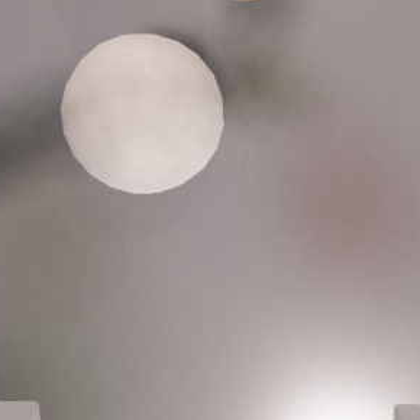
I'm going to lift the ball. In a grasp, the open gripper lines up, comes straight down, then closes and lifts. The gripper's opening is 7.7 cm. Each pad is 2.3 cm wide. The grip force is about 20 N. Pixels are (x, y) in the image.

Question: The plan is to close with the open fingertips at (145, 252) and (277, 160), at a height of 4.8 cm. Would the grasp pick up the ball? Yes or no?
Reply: No
